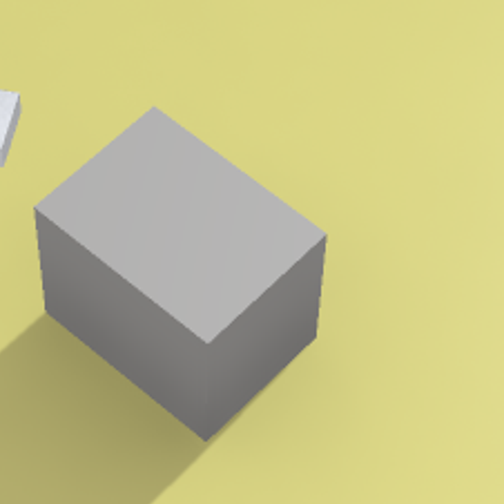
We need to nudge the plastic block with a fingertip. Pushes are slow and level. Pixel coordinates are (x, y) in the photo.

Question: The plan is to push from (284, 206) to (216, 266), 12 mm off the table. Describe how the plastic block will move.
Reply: It slides along with almost no turn.
